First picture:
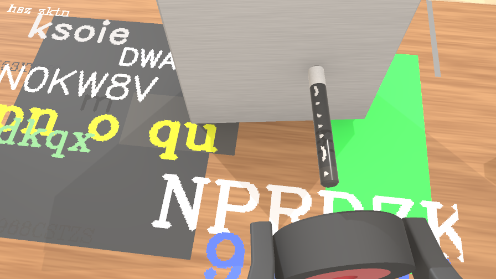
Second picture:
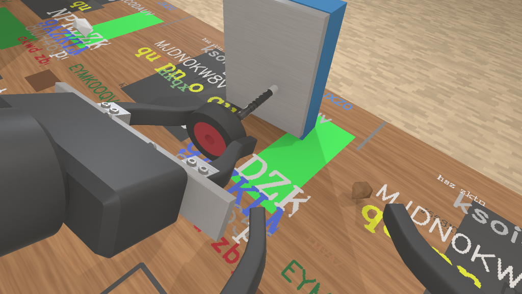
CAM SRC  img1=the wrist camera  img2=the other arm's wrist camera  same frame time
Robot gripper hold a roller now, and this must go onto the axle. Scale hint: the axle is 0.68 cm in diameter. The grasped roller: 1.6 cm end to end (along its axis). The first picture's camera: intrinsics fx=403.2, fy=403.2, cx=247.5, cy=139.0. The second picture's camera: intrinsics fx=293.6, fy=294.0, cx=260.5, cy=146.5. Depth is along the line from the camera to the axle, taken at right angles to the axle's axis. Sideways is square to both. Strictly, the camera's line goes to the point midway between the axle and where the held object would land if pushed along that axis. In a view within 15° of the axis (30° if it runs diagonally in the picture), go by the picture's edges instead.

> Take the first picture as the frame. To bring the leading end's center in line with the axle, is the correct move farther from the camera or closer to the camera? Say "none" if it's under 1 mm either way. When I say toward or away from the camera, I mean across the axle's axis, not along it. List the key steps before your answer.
The first picture: leading end at (335, 231), axle at (329, 185)
The second picture: leading end at (223, 128), axle at (238, 117)
Let g be the gap along the axis, d the offset away from the first picture's camera, and s the offset to the right in the first picture
s ≈ -0.2 mm
In the first picture it looks 16.0 mm out along the axis: 0.94 g + 0.35 d = 16.0
In the second picture it looks -1.4 mm across the axis (down is positive): 0.73 d + 0.68 s = -1.4
Solving: g = 17.7 mm, d = -1.7 mm
So: Farther

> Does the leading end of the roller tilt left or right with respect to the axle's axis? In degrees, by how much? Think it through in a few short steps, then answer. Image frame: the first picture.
Leading end at (335, 231)
10 mm back along its center line: (340, 260)
If it were straight, that would be at (338, 261)
The difference has a component of 2.0 px right
At about 3.05 px/mm, that's 2.0 / 3.05 = 0.7 mm
Its tail end leans asin(0.7 / 10) = 4° that way, so its leading end points left
So: Left, 4°

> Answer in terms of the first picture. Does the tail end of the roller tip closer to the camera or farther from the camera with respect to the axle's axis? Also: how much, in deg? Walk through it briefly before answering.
If it were straight, the roller would be seen about 76° from end-on
It's seen about 75° from end-on
Its tail end leans 76 - 75 = 1° closer to the camera, so its leading end points farther from the camera
So: Closer, 1°

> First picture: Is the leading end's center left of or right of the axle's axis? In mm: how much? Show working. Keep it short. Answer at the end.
Leading end at (335, 231), axle at (329, 185)
Gap along the axis ≈ 17.7 mm
Pushed straight on, it lands at (329, 183)
Its miss has a component of 0.5 px left
Scale that way ≈ 2.77 px/mm
Offset = 0.5 / 2.77 = 0.2 mm
So: Left, 0.2 mm
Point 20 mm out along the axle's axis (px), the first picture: (336, 239)
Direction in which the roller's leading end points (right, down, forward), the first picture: [-0.08, -0.87, 0.48]
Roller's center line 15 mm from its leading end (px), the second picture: (210, 139)
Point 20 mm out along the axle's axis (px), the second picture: (221, 131)
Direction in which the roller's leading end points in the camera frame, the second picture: [0.53, -0.57, 0.62]
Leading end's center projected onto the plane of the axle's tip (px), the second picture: (237, 116)

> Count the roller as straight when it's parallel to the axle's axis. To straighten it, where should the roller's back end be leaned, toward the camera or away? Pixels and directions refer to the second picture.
It should be leaned away from the camera.

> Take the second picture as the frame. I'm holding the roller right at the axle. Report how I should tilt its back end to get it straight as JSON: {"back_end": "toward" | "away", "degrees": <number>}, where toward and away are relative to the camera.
{"back_end": "away", "degrees": 3}
